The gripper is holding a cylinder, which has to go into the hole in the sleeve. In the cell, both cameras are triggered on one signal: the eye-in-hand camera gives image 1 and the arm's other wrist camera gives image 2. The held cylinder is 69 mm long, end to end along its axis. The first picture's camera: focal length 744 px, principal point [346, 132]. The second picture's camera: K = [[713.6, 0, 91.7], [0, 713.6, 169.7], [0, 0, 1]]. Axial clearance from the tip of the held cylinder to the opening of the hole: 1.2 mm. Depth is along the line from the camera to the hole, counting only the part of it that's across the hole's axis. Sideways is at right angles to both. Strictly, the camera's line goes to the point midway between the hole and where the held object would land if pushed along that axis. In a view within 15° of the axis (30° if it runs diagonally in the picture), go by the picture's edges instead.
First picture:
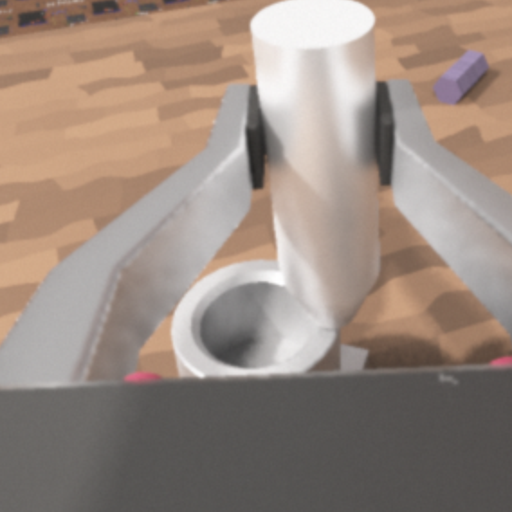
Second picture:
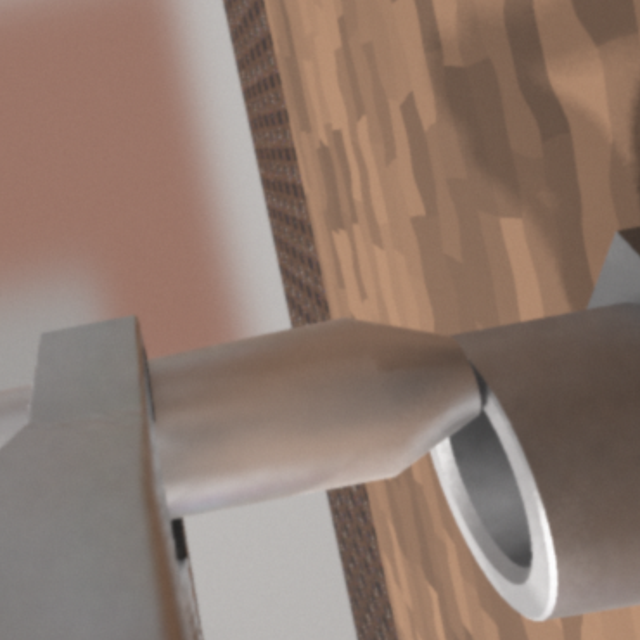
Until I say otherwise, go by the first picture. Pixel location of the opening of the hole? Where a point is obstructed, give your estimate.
[256, 316]

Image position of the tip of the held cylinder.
[333, 310]

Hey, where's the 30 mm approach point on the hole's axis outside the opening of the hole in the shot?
[245, 210]

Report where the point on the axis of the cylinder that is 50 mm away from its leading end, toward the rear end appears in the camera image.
[319, 116]

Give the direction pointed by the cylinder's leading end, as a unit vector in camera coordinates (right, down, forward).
[0.04, 0.84, 0.54]

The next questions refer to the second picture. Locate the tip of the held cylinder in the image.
[460, 375]

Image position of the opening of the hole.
[473, 469]

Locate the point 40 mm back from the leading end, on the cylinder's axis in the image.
[167, 434]

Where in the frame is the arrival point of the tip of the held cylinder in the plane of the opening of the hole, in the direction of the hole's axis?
[469, 373]

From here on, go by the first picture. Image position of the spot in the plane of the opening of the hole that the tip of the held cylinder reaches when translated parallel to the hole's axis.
[333, 314]

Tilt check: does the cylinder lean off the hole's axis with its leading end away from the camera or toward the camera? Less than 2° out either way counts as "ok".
ok

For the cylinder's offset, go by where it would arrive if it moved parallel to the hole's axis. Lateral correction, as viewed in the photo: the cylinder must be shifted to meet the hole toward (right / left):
Left

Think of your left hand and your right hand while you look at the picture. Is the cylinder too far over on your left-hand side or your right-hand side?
It's too far over on the right-hand side.

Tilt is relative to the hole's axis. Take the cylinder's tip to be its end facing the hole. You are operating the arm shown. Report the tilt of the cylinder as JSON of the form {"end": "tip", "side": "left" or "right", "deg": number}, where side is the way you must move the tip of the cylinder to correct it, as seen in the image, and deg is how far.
{"end": "tip", "side": "left", "deg": 2}

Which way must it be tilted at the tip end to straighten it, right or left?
left

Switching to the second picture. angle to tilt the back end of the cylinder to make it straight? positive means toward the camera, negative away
+2°

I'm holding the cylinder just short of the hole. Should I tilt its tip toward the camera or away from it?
Away from the camera.

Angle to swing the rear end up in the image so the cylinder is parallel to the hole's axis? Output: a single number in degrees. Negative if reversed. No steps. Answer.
+1
